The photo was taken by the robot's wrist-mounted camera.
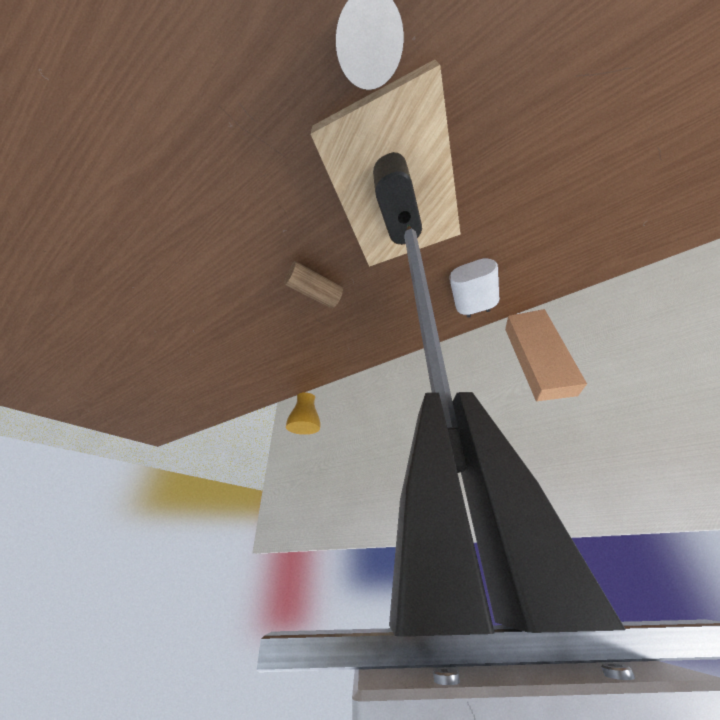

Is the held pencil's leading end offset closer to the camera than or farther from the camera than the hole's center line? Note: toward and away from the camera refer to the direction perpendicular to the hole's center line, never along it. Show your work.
Leading end at (408, 225), hole at (404, 217)
Gap along the axis ≈ 4.4 mm
Pushed straight in, it lands at (407, 221)
Its miss has a component of 5.2 px farther from the camera
Scale that way ≈ 1.51 px/mm
Offset = 5.2 / 1.51 = 3.4 mm
=> Farther
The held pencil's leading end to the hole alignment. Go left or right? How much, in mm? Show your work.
Leading end at (408, 225), hole at (404, 217)
Gap along the axis ≈ 4.4 mm
Pushed straight in, it lands at (407, 221)
Its miss has a component of 2.2 px right
Scale that way ≈ 1.65 px/mm
Offset = 2.2 / 1.65 = 1.3 mm
=> 1.3 mm left
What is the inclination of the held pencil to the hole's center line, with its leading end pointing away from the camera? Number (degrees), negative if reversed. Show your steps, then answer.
If it were straight, the held pencil would be seen about 30° from end-on
It's seen about 33° from end-on
Its back end leans 33 - 30 = 3° farther from the camera, so its leading end points closer to the camera
=> -3
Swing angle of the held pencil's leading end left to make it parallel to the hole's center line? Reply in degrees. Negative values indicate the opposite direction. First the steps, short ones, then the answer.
Leading end at (408, 225)
50 mm back along its center line: (419, 280)
If it were straight, that would be at (419, 276)
The difference has a component of 1.6 px left
At about 1.97 px/mm, that's 1.6 / 1.97 = 0.8 mm
Its back end leans asin(0.8 / 50) = 1° that way, so its leading end points right
=> 1
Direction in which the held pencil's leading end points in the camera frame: [-0.02, -0.84, 0.54]
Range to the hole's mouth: 20.0 cm
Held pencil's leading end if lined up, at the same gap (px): (405, 221)
